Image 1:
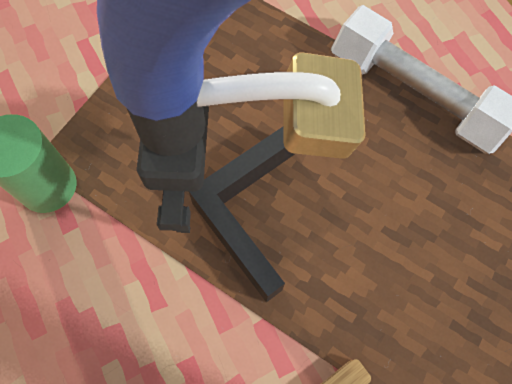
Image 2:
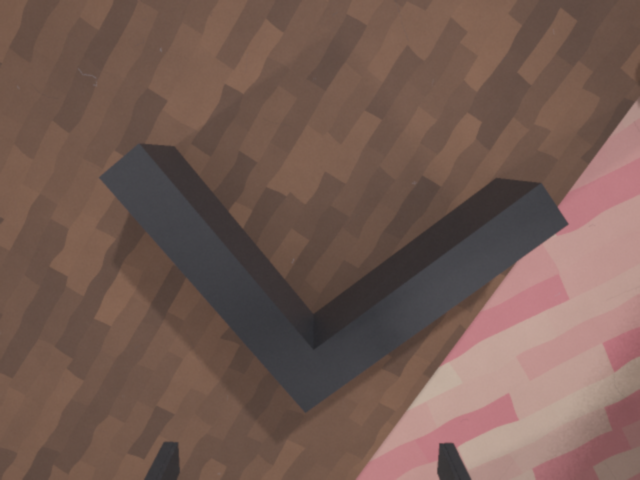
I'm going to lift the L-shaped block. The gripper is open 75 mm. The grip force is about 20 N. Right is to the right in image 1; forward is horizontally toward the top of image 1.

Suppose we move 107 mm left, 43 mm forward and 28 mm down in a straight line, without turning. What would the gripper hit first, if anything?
The cylinder
